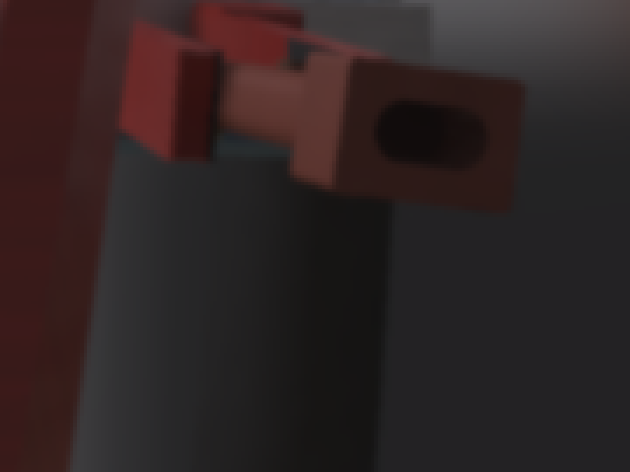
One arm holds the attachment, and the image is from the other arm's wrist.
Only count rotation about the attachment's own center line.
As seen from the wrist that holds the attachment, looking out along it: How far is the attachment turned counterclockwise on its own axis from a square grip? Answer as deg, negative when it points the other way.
5
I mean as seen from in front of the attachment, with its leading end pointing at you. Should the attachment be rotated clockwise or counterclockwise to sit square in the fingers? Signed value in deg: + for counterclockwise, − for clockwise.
5
